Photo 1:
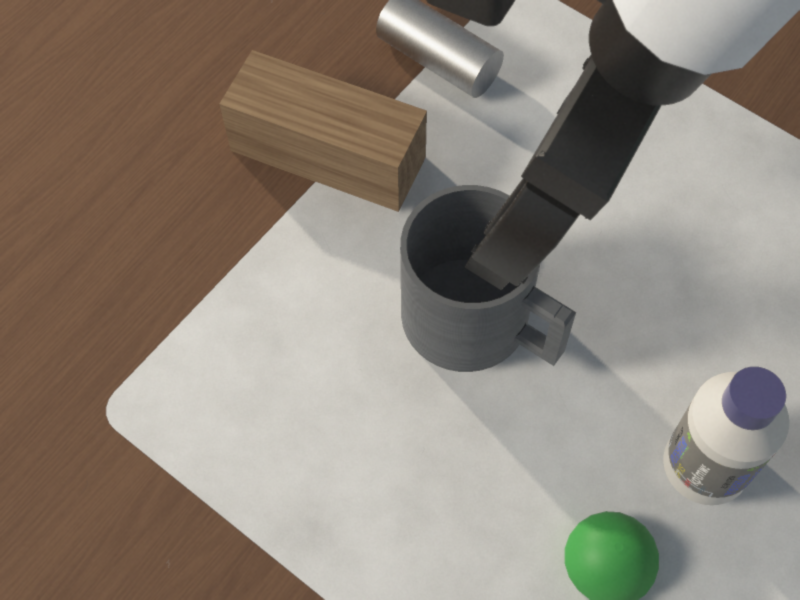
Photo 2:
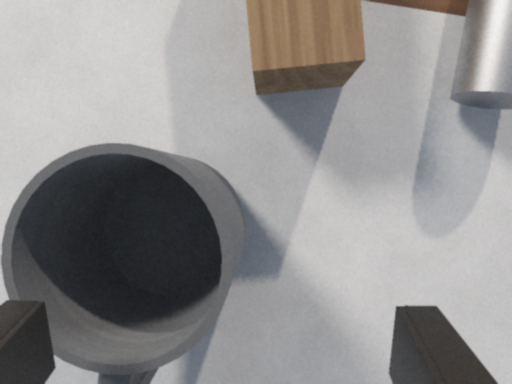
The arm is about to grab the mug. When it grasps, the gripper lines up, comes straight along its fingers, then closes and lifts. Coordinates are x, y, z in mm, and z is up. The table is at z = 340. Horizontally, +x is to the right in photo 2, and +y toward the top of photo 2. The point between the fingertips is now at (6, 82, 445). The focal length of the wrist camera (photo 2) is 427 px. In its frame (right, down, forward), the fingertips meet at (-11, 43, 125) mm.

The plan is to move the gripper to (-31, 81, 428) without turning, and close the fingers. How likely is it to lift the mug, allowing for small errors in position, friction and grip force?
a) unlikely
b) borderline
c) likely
a

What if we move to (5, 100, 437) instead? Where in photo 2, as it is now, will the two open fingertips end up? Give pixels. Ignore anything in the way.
(62, 269) and (382, 272)

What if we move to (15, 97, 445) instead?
(82, 286) and (426, 290)
